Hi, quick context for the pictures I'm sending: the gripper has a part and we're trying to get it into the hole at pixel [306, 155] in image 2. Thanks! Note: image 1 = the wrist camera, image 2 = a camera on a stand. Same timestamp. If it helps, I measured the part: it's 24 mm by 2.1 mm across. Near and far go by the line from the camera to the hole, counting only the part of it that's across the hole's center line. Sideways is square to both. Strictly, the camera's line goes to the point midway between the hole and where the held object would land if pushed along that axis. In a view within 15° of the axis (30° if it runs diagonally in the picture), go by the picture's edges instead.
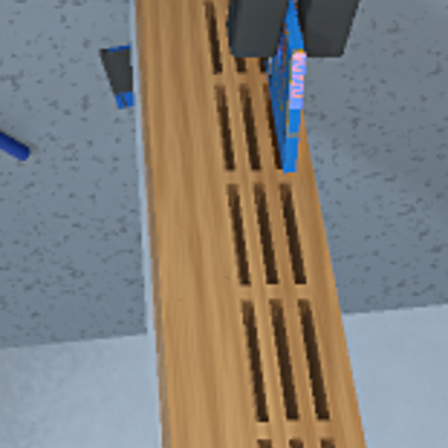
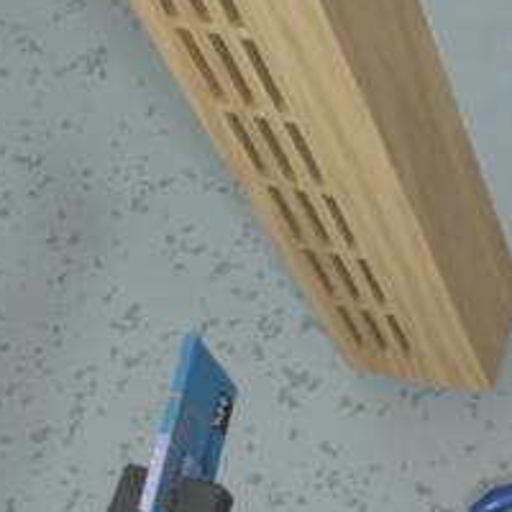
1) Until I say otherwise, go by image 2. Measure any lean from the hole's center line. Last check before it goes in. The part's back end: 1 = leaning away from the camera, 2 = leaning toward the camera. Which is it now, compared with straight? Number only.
2
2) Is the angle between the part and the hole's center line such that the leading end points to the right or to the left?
left
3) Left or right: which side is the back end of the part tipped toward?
Right
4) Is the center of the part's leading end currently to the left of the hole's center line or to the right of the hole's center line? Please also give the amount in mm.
3.8 mm left
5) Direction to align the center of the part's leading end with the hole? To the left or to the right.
right
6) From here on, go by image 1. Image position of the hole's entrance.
(238, 232)
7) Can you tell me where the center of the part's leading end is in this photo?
(279, 116)
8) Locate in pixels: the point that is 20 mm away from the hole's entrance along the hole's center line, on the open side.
(247, 180)
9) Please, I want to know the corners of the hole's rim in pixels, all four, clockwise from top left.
(226, 183), (237, 183), (250, 285), (238, 285)
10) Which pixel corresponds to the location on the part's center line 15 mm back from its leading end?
(282, 63)
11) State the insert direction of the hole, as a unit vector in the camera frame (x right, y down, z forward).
[0.04, 0.67, 0.74]
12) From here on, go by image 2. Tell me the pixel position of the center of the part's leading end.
(212, 361)
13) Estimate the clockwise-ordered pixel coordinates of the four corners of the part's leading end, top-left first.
(185, 332), (197, 333), (237, 388), (226, 386)
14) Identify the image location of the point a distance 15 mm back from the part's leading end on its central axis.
(192, 440)
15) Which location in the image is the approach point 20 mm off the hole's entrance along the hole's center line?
(273, 250)
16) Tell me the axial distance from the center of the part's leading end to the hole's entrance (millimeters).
43.8
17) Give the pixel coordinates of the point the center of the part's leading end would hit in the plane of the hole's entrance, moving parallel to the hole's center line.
(286, 147)
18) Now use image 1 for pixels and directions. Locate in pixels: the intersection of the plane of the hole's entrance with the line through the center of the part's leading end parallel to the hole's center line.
(255, 240)
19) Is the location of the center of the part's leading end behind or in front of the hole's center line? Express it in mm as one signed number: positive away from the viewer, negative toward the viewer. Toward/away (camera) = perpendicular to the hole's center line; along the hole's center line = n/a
-1.0
